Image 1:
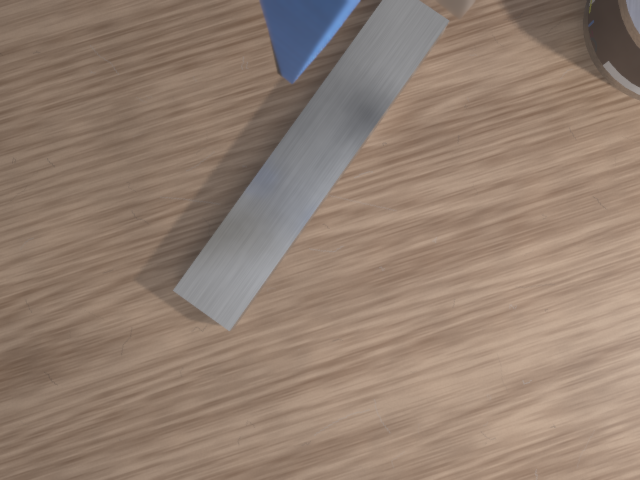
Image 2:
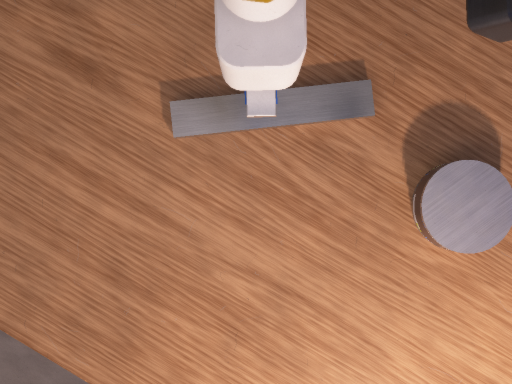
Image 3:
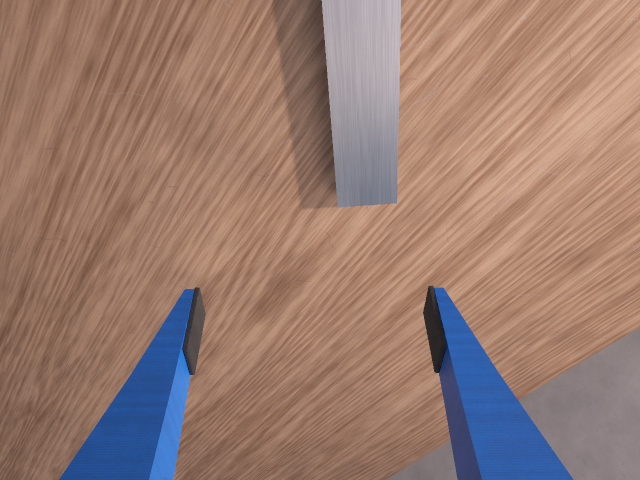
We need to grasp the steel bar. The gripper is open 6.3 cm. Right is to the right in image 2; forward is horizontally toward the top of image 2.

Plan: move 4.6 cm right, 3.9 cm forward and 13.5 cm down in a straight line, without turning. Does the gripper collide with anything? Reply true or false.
false
